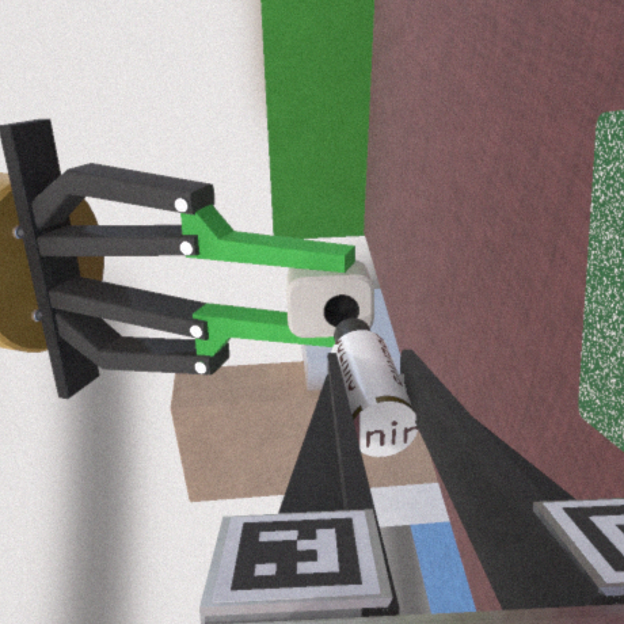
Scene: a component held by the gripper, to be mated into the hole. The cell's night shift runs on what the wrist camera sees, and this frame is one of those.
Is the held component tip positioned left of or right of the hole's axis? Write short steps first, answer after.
Leading end at [351, 333], hole at [341, 311]
Gap along the axis ≈ 16.3 mm
Pushed straight in, it lands at [346, 312]
Its miss has a component of 5.1 px right
Scale that way ≈ 3.08 px/mm
Offset = 5.1 / 3.08 = 1.7 mm
Final answer: right
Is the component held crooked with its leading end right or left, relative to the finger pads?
left
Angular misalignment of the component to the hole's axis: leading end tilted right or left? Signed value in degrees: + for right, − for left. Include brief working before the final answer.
Leading end at [351, 333]
30 mm back along its center line: [371, 391]
If it were straight, that would be at [363, 383]
The difference has a component of 6.0 px right
At about 3.89 px/mm, that's 6.0 / 3.89 = 1.5 mm
Its rear end leans asin(1.5 / 30) = 3° that way, so its leading end points left
Final answer: -3
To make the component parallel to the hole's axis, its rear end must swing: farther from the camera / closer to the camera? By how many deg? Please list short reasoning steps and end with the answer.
Leading end at [351, 333]
30 mm back along its center line: [371, 391]
If it were straight, that would be at [363, 383]
The difference has a component of 9.6 px farther from the camera
At about 3.36 px/mm, that's 9.6 / 3.36 = 2.9 mm
Its rear end leans asin(2.9 / 30) = 6° that way, so its leading end points closer to the camera
Final answer: closer, 6 deg
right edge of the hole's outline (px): [359, 307]
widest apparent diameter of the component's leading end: 35 px
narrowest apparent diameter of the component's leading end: 30 px
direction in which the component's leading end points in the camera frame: [-0.12, -0.46, 0.88]
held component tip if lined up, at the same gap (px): [346, 332]
